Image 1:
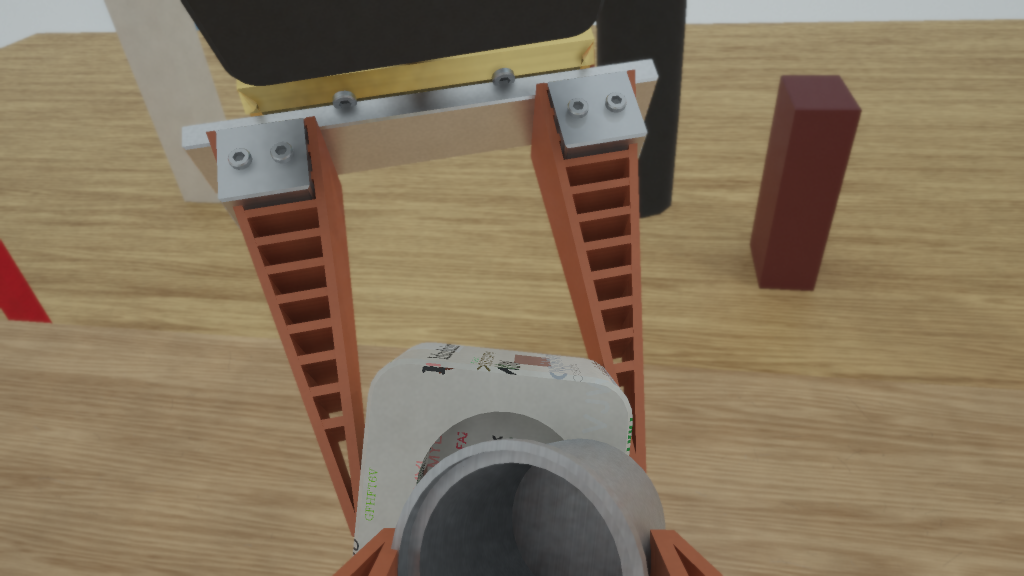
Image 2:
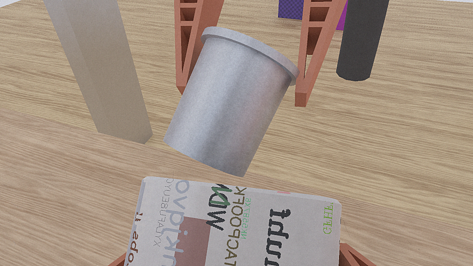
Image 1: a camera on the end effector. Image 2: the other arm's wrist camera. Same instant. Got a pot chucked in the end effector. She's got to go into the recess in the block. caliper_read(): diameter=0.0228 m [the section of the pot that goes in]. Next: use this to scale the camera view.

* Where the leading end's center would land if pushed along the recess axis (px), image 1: (579, 501)
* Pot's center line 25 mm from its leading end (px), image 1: (523, 568)
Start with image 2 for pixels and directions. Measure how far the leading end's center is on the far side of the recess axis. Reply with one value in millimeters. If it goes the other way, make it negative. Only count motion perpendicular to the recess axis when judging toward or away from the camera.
4
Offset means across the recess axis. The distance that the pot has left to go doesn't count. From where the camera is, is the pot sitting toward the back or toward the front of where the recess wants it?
back
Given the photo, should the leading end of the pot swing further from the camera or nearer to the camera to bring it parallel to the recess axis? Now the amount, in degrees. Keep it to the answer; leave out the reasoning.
Nearer, 14°
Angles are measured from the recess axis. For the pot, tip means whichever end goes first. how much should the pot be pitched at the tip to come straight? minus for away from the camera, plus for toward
+14°
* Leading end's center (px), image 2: (204, 157)
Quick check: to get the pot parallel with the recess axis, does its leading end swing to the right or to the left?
Right
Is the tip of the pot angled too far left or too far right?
Too far left
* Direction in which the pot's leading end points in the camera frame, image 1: [0.35, 0.13, 0.93]
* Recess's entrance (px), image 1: (500, 496)
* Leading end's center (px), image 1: (583, 521)
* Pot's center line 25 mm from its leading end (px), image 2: (244, 70)
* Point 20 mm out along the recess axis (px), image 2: (255, 115)
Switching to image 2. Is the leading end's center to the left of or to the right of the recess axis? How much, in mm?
Left, 11 mm
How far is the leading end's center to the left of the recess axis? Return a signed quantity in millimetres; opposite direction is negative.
11
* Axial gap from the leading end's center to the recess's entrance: 8 mm
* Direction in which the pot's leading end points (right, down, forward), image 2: [-0.42, 0.91, -0.01]
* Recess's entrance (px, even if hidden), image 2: (244, 193)
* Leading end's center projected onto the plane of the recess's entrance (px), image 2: (199, 187)
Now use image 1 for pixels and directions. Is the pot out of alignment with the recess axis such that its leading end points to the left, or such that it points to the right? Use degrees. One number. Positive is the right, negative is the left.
19
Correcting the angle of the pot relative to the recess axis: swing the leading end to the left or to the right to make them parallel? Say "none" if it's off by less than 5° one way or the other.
Left
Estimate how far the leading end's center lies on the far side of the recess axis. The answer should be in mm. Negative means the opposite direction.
1
